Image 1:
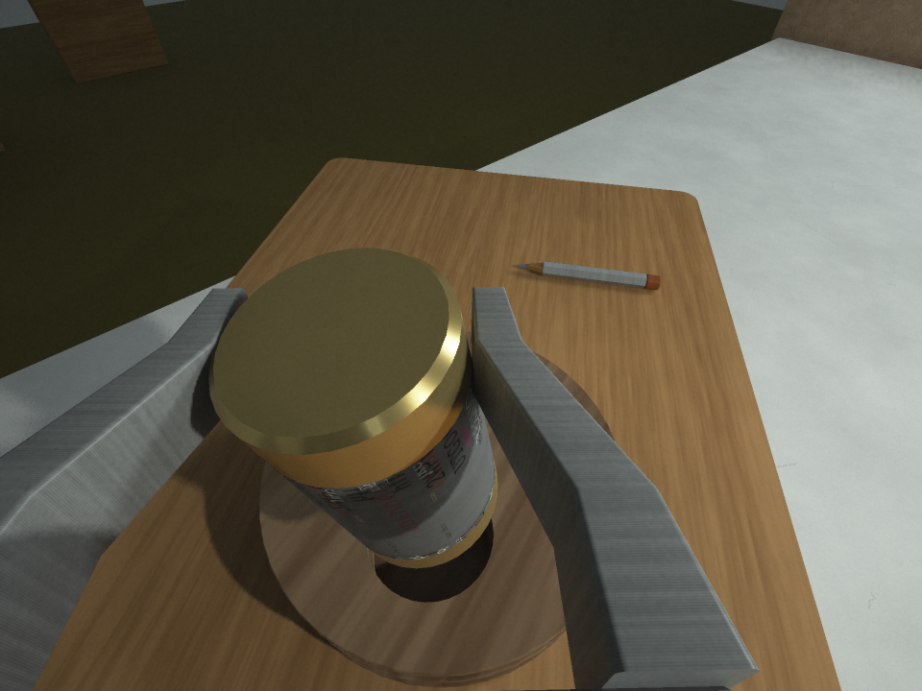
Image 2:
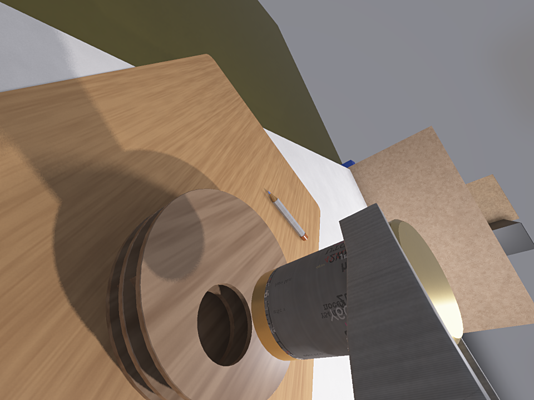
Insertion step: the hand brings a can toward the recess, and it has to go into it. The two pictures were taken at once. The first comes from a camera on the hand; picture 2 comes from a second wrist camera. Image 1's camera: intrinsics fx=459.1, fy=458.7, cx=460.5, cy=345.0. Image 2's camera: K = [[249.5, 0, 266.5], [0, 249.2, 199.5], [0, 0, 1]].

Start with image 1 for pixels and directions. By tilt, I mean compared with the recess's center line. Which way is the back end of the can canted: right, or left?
It's canted left.
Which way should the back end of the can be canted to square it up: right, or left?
It should be canted right.
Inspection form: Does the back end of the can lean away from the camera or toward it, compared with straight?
The back end leans 3° toward the camera.
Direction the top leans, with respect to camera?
Toward the camera.
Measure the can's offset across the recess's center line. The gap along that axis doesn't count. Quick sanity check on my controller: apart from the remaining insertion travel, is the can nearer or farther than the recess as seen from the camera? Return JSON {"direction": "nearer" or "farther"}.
{"direction": "nearer"}
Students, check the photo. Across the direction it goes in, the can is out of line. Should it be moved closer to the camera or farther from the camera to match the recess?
Farther
